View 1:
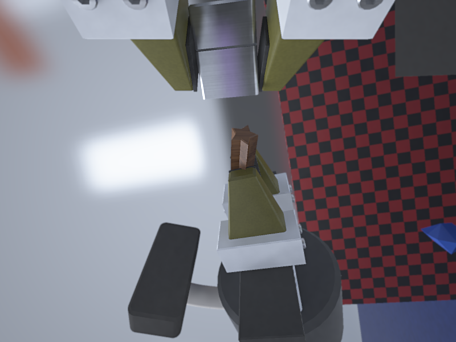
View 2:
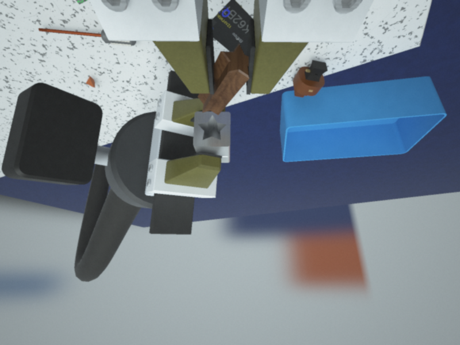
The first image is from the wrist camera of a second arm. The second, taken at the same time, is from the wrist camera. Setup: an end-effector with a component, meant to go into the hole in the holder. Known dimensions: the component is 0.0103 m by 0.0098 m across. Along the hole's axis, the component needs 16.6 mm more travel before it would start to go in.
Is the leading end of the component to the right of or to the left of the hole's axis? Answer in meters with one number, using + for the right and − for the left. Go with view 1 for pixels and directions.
0.0027
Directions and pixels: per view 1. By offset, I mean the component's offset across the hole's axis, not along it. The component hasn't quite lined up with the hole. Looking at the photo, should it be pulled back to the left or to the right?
It should be pulled back to the left.
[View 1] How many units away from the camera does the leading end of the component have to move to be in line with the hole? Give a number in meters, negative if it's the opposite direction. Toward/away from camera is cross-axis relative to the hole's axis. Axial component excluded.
-0.0002
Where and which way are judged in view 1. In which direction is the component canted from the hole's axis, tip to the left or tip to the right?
right
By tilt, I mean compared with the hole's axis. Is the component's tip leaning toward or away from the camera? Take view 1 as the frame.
It's leaning toward the camera.
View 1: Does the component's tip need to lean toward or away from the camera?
It needs to lean away from the camera.
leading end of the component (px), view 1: (243, 133)
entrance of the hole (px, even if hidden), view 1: (231, 89)
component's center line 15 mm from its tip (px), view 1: (241, 159)
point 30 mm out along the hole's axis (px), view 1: (239, 165)
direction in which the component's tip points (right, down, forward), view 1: [0.00, -0.60, -0.80]
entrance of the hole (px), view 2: (212, 128)
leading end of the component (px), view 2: (210, 103)
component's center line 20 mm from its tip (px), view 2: (227, 78)
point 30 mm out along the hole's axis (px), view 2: (206, 89)
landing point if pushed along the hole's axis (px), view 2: (213, 123)
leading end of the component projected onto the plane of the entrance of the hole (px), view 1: (239, 87)
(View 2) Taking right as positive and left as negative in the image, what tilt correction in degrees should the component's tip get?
18°
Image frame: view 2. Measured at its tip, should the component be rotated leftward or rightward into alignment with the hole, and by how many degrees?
Rightward, 18°
